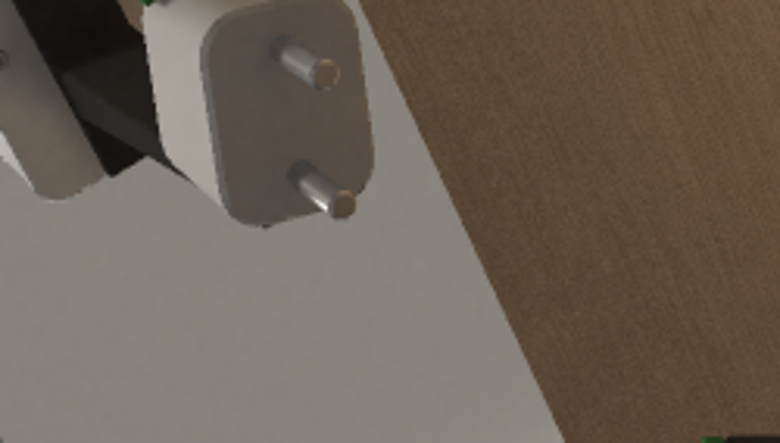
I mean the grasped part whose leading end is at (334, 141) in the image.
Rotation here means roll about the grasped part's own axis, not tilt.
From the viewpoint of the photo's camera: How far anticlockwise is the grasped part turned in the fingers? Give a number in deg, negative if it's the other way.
-18
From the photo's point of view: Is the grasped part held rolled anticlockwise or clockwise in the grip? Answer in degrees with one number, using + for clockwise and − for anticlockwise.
18
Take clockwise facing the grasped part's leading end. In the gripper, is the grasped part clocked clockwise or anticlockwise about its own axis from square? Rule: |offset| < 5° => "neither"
clockwise
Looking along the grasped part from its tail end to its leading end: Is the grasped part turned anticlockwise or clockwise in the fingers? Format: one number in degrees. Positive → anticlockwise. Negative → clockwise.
18
